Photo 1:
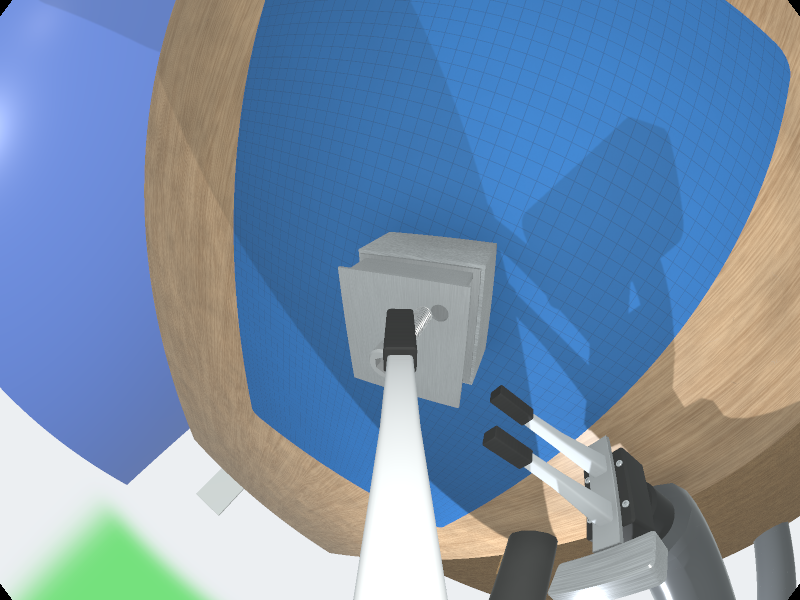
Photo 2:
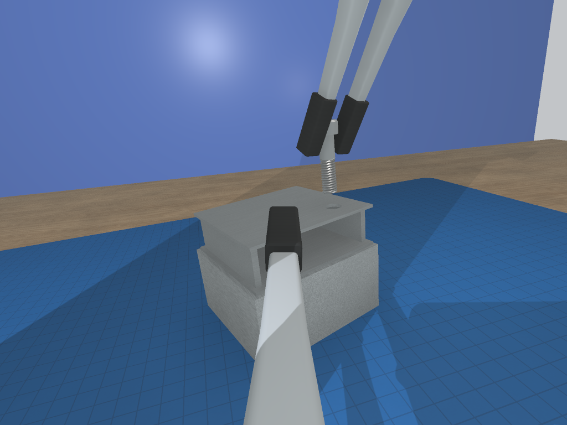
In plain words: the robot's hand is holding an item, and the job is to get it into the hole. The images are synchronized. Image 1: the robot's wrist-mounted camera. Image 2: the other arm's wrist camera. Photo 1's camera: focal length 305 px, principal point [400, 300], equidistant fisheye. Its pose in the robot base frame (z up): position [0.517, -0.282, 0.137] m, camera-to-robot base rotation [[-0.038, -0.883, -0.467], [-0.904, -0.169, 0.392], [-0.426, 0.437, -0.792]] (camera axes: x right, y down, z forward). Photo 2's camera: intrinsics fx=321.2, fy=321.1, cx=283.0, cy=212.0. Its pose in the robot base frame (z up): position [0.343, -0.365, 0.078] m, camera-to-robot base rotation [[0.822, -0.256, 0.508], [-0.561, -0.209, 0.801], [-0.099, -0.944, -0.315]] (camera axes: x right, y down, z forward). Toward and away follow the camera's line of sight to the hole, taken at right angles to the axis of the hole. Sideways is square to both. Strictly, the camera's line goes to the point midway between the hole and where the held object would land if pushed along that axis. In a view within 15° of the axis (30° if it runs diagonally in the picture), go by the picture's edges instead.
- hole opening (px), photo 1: [439, 313]
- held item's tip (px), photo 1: [424, 313]
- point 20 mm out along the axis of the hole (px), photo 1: [422, 337]
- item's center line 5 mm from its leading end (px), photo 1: [419, 319]
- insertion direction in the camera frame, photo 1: [0.43, -0.44, 0.79]
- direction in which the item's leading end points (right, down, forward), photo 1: [0.43, -0.45, 0.78]
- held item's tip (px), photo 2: [329, 191]
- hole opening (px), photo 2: [333, 206]
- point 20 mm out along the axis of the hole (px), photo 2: [331, 168]
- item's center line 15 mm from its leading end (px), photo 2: [327, 163]
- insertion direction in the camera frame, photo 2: [0.10, 0.94, 0.32]
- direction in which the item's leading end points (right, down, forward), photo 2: [0.11, 0.94, 0.31]
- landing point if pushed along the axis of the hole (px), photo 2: [330, 203]
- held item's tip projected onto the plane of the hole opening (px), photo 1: [429, 306]

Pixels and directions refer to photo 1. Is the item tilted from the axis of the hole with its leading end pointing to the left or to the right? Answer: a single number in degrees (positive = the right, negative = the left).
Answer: 0

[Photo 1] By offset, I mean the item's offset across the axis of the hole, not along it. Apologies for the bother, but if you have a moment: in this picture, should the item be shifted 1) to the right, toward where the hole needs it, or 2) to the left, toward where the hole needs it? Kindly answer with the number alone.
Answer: 1
